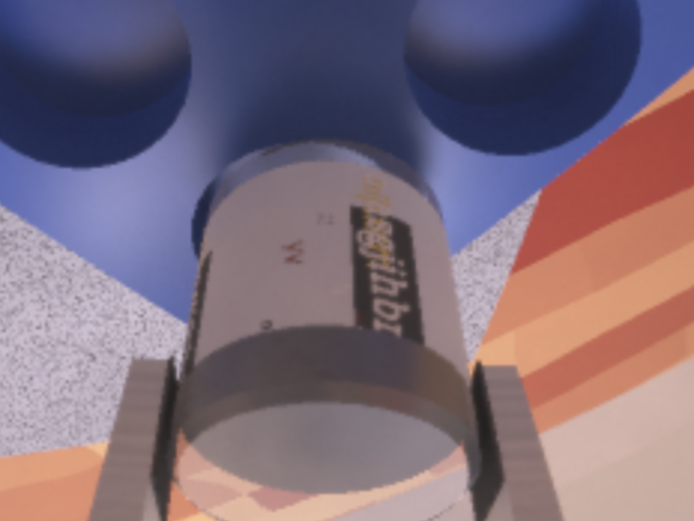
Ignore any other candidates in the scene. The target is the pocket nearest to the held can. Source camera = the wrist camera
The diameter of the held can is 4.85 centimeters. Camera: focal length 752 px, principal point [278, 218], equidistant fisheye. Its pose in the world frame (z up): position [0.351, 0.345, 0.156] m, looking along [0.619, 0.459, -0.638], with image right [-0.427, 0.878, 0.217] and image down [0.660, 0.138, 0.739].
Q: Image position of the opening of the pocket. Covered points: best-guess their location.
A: [302, 237]

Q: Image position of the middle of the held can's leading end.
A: [325, 231]

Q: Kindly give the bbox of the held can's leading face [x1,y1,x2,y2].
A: [218, 142, 433, 305]

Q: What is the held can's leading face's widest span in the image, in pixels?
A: 215

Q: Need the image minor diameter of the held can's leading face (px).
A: 162

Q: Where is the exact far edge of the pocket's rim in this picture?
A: [308, 316]

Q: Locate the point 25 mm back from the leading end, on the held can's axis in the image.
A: [325, 322]

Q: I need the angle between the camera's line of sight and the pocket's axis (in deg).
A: 38.8

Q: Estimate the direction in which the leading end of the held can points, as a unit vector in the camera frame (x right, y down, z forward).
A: [0.05, -0.65, 0.76]

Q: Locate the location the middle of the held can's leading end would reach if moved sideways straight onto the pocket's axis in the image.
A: [303, 265]

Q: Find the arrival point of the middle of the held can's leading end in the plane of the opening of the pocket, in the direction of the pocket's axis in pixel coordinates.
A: [323, 204]

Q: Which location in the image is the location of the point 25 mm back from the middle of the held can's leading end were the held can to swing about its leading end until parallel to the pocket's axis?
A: [332, 317]

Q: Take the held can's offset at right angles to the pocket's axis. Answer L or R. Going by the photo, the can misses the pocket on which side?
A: R

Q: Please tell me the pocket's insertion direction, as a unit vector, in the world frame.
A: [0.09, 0.28, -0.96]

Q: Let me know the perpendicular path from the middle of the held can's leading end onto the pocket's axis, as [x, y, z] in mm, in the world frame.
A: [10.1, -0.2, 0.9]

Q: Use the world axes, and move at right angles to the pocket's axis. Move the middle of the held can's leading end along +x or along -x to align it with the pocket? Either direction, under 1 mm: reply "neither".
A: +x

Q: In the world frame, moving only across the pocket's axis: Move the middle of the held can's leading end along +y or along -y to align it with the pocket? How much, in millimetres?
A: 0.2 mm -y

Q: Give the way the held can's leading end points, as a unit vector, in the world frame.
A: [0.02, 0.30, -0.95]

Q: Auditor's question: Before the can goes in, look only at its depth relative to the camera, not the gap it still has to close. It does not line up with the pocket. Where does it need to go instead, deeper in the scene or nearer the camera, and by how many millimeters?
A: Deeper in the scene, 8.9 mm

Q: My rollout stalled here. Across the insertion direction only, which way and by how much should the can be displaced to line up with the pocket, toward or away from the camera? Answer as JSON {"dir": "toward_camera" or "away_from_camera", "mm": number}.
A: {"dir": "away_from_camera", "mm": 8.9}

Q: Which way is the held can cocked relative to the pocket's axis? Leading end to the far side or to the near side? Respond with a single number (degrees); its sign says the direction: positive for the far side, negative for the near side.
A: -3.0

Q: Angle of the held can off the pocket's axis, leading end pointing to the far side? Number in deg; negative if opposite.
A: -3.0
